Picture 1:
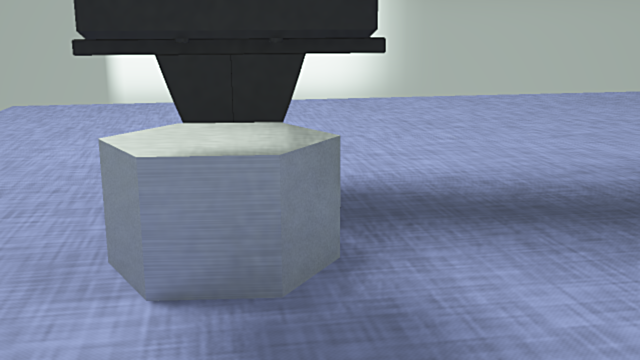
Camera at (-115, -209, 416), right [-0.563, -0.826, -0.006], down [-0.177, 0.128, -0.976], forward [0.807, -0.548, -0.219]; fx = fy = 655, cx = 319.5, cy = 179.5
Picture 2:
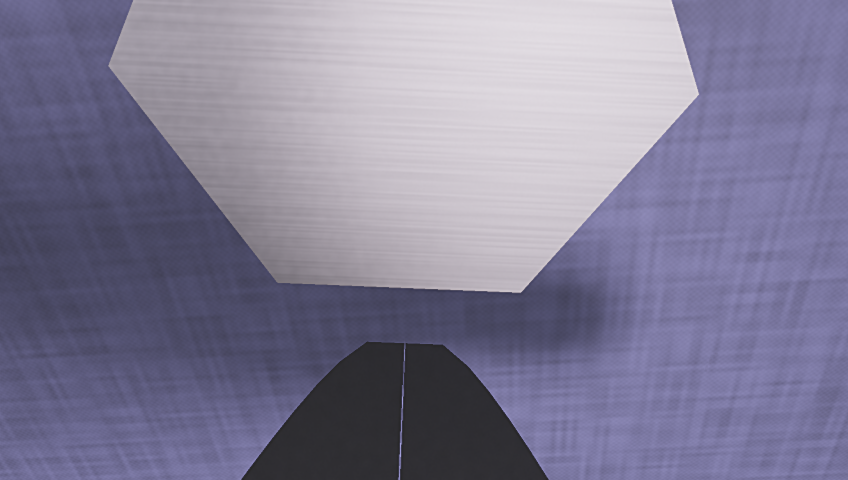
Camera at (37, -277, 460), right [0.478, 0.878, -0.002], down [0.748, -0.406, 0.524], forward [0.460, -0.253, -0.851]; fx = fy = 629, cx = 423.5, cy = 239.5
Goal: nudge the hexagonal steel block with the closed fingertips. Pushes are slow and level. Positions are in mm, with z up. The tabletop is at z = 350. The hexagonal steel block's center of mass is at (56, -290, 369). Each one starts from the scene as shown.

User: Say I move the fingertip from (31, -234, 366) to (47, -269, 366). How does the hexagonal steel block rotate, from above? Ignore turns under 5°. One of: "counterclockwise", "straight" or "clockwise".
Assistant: straight

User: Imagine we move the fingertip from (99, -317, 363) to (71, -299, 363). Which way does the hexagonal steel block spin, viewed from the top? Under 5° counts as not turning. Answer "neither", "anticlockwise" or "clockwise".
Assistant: neither

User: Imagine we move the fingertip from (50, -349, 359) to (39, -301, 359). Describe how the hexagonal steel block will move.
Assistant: It slides, and turns clockwise by about 25° (seen from above).

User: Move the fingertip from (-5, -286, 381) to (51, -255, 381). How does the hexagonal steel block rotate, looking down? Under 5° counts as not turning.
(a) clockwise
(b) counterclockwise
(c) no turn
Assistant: a
